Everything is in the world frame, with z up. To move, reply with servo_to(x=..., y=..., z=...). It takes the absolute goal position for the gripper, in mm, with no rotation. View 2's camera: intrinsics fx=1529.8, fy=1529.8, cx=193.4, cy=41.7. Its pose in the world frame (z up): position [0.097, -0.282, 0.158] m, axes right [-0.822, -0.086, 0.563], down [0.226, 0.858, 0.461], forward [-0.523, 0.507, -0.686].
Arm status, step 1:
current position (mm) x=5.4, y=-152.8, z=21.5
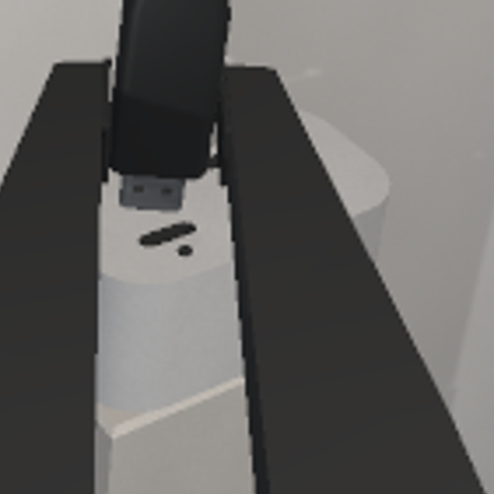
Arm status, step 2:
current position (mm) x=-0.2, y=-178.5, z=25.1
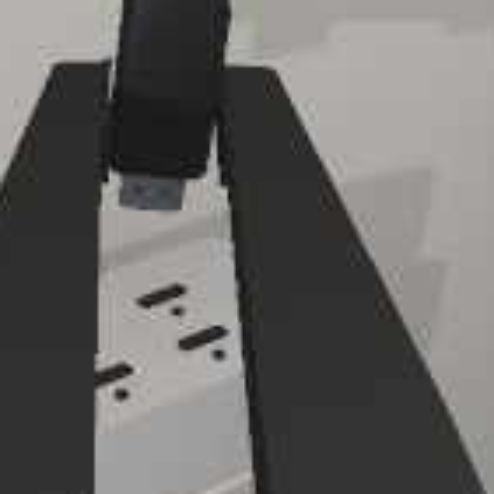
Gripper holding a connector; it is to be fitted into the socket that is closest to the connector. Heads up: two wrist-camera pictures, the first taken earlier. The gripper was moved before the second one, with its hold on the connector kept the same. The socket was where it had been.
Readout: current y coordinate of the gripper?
-178.5

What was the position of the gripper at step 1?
x=5.4, y=-152.8, z=21.5
